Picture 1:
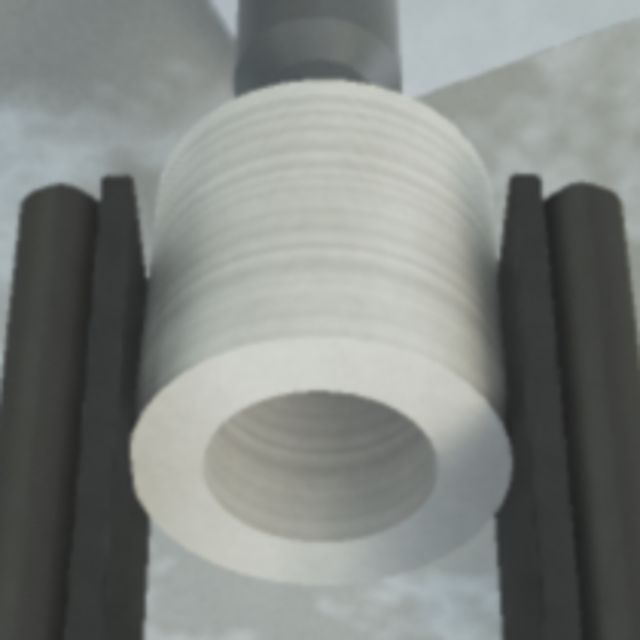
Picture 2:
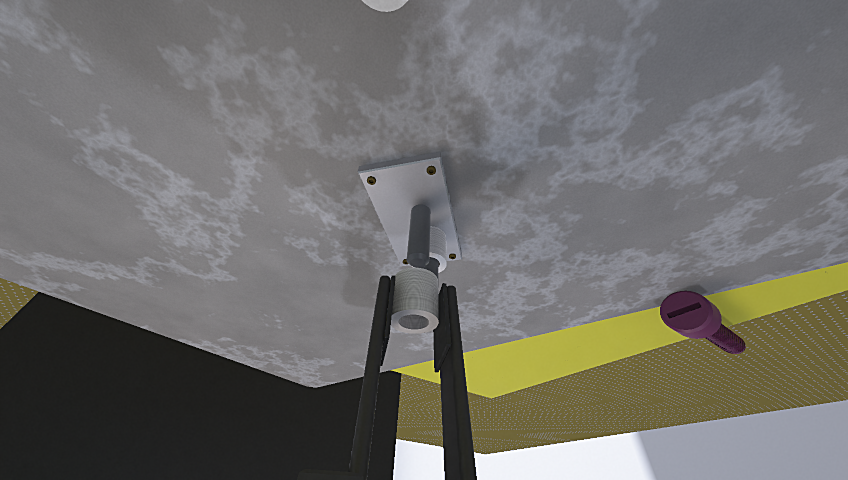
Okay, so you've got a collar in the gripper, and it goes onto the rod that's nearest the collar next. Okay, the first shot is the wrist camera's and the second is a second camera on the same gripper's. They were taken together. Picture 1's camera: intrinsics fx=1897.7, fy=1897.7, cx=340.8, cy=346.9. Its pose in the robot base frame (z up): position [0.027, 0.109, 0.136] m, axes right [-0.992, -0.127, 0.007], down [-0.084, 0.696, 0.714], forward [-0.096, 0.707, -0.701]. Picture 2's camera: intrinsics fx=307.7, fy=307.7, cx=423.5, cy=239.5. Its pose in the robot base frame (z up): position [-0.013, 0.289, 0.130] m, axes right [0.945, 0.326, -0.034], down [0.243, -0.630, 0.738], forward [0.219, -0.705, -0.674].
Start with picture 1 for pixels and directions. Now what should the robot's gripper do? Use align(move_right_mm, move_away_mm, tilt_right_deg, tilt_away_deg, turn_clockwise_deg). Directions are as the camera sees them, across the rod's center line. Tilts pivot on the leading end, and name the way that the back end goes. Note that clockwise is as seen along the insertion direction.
align(-0.4, 0.0, 1, -1, 0)
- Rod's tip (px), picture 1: (318, 105)
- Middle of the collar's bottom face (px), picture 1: (325, 209)
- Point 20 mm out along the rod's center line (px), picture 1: (317, 332)
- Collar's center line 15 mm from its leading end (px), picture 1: (321, 400)
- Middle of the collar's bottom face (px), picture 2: (415, 280)
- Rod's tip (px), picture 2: (417, 263)
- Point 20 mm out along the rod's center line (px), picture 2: (415, 301)
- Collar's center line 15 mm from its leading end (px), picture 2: (414, 311)
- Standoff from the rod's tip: 9.9 mm
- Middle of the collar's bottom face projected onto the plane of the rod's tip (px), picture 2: (416, 263)
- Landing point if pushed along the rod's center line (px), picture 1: (325, 104)
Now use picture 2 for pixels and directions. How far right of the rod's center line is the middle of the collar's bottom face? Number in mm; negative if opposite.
-0.4
